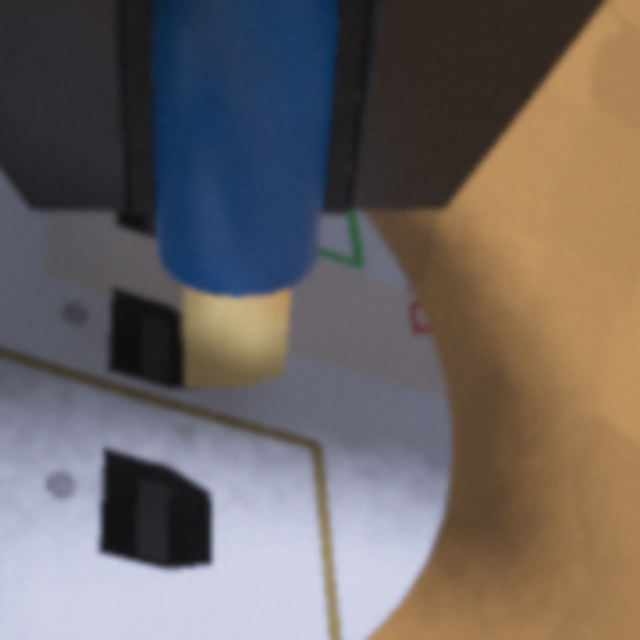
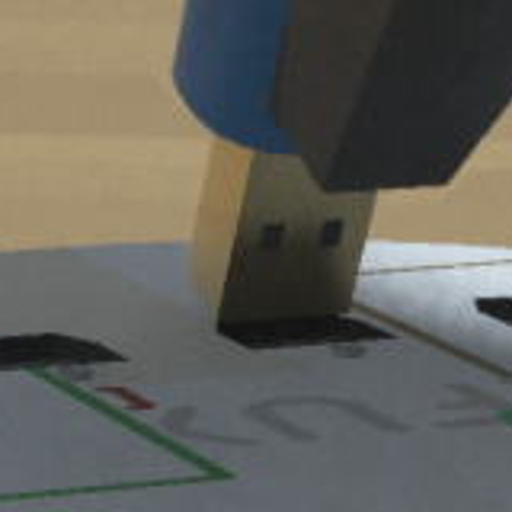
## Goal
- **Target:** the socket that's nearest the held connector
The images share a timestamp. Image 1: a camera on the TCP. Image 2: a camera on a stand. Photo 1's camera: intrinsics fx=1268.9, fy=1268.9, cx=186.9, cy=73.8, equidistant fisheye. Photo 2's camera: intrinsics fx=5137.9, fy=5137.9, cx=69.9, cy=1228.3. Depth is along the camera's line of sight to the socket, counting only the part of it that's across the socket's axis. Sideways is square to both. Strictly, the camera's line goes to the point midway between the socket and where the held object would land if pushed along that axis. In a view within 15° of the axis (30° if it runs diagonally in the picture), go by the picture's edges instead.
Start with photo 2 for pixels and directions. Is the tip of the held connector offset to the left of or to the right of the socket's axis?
Left
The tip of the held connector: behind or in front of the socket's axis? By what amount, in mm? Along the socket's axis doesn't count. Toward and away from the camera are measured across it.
4.8 mm behind
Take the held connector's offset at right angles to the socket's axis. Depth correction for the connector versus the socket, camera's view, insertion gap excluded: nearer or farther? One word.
nearer
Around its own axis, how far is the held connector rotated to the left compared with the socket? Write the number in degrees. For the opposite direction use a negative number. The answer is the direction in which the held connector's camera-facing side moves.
0.3
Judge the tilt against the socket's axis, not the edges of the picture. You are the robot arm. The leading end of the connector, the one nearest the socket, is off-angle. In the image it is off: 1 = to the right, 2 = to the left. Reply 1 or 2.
2
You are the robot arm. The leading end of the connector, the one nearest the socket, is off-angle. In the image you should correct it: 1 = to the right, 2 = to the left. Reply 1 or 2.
1
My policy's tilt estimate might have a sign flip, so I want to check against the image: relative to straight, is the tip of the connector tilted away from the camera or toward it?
The tip is tilted away from the camera.
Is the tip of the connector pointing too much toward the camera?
No
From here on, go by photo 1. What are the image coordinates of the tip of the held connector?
(232, 349)
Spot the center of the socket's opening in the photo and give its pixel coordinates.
(159, 342)
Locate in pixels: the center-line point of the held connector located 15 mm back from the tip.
(238, 197)
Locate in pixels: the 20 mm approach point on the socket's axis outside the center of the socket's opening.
(283, 150)
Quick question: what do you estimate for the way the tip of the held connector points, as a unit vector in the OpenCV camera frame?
[0.00, 0.82, 0.57]
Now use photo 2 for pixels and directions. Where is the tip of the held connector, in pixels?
(258, 282)
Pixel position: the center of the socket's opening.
(296, 329)
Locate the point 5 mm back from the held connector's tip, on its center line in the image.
(275, 207)
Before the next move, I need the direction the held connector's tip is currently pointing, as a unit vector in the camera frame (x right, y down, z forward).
[-0.16, 0.70, 0.70]
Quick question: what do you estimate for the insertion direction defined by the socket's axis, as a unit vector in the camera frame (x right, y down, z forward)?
[0.00, 0.93, 0.37]
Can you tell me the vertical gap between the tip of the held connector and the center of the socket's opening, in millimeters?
1.6
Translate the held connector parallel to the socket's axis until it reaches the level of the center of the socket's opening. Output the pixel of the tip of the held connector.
(258, 310)
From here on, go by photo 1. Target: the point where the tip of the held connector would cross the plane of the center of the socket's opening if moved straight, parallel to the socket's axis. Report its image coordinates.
(223, 362)
